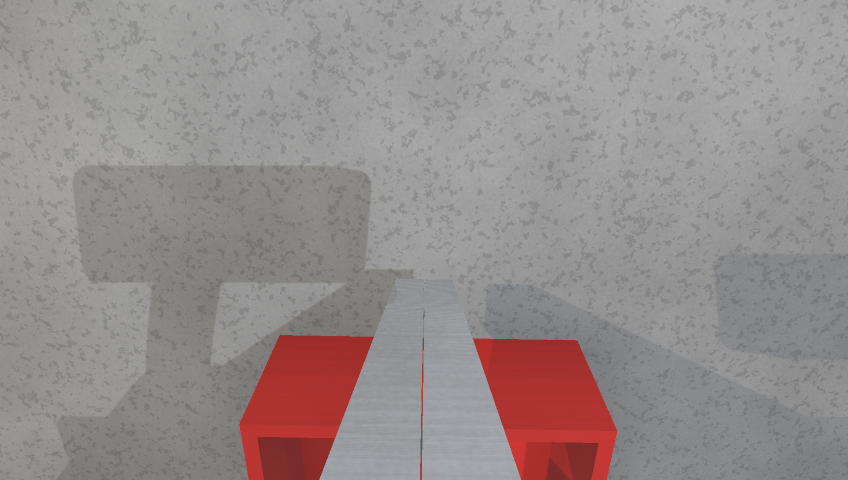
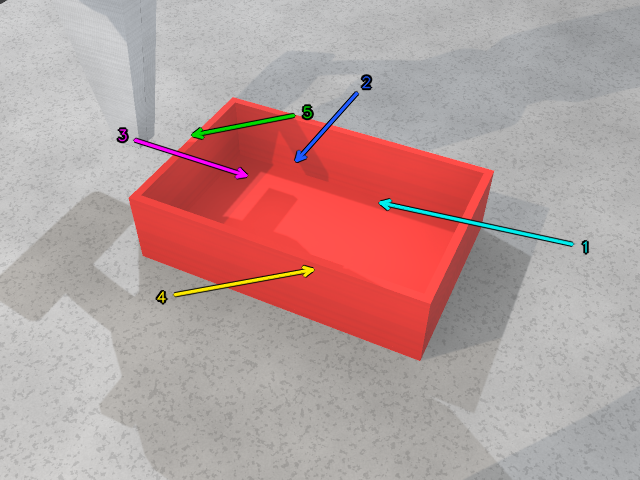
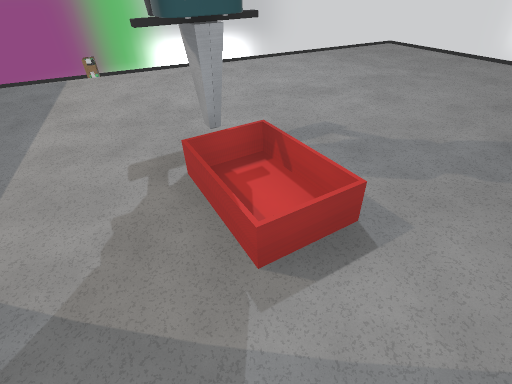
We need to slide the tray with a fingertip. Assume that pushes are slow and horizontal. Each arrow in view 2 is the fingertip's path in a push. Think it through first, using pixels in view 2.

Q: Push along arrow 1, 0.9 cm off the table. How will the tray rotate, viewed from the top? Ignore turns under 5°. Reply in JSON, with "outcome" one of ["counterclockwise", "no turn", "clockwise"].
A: Center of mass: [315, 222]
Path: [571, 244] to [381, 202]
Looking along the push, its line passes 2.9 cm right of the center of mass.
Pushing on the right turns it counterclockwise.
Answer: {"outcome": "counterclockwise"}
